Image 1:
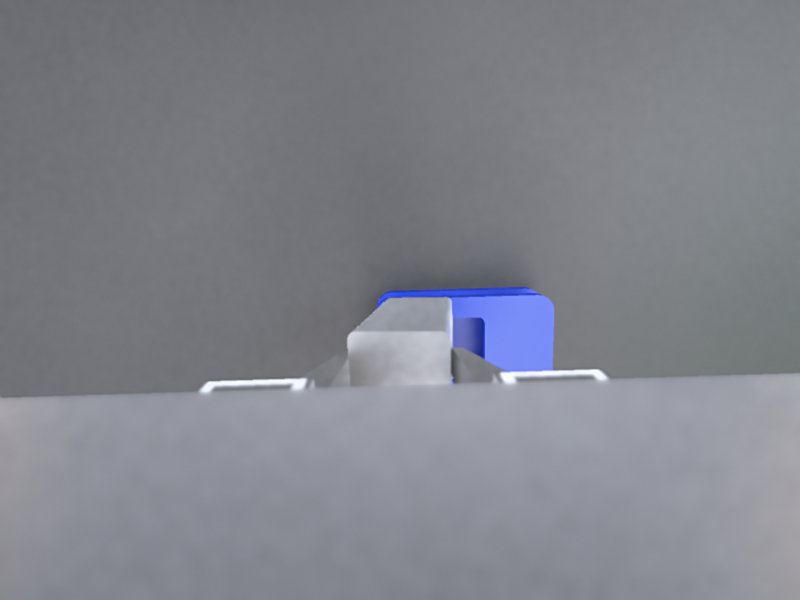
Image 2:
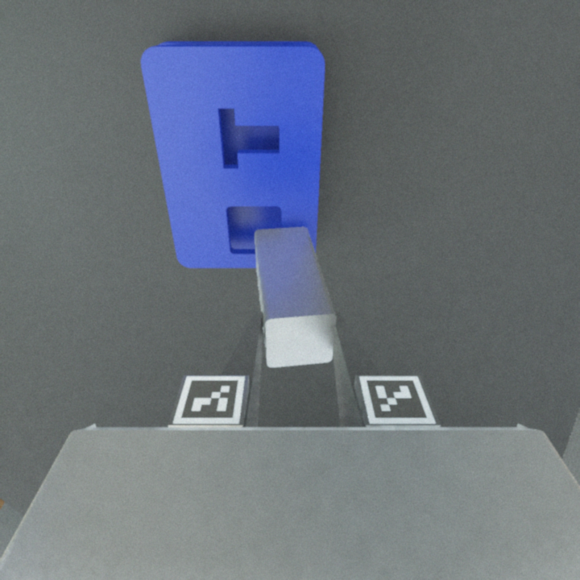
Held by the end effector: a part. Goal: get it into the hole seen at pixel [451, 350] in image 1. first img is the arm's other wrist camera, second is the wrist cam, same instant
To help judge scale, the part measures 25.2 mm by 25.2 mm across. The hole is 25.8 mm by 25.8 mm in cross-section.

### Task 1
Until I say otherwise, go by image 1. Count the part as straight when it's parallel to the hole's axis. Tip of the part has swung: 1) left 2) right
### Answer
2

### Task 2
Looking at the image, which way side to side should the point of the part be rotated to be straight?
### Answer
Left

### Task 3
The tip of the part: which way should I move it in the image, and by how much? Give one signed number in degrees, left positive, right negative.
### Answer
6°

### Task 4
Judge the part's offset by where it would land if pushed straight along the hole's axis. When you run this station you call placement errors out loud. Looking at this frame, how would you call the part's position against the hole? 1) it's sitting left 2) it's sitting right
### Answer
1

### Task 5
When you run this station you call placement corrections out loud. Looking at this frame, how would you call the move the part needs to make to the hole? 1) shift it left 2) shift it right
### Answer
2

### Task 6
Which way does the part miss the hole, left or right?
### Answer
left

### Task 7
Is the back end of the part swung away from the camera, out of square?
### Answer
No

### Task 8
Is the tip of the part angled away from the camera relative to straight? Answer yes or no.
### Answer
yes

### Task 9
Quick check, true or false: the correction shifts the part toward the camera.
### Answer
False
